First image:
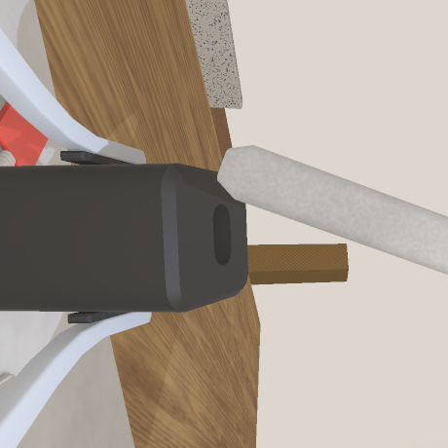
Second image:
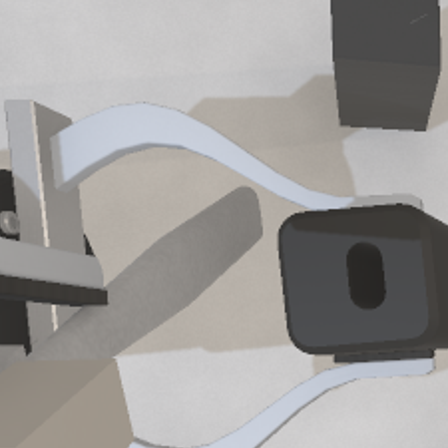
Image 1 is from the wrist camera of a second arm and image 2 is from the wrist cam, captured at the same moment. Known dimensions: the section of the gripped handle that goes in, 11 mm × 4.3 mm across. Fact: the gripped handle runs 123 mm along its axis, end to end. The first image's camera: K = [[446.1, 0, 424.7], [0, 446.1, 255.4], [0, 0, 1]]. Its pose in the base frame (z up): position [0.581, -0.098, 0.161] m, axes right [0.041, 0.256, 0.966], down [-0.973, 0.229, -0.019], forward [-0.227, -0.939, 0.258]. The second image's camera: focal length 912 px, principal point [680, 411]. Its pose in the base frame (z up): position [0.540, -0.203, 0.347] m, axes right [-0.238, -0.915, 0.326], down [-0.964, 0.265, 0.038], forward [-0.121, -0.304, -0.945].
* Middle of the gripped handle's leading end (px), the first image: [224, 164]
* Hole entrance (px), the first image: [222, 234]
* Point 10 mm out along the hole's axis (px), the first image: [264, 234]
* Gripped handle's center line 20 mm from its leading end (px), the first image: [325, 201]
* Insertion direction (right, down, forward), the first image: [-1.00, 0.00, 0.07]
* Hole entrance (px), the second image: [366, 275]
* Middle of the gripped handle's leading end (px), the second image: [253, 210]
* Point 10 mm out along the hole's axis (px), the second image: [349, 271]
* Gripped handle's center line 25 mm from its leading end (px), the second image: [218, 238]
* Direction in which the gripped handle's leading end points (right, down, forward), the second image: [-0.18, -0.39, 0.90]
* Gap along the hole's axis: 10.3 mm
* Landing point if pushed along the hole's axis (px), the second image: [276, 218]
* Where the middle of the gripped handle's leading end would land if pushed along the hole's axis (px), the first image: [172, 165]
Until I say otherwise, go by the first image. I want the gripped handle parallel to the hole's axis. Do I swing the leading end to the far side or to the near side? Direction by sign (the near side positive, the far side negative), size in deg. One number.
-8
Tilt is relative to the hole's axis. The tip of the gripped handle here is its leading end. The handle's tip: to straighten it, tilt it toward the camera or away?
Away, by 8°.
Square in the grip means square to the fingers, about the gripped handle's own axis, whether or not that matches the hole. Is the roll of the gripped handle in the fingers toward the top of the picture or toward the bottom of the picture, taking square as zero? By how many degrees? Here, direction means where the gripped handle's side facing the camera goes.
1 degree down
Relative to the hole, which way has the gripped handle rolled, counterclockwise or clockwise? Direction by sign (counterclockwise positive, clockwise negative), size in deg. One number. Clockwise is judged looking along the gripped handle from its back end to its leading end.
-5
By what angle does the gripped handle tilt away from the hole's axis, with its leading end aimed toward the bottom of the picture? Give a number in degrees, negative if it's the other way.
-21
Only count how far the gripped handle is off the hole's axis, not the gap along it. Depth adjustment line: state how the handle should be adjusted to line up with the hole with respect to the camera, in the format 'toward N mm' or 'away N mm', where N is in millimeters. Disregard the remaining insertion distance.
away 16.8 mm
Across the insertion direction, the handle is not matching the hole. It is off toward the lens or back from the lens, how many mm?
Toward the lens, 16.8 mm.
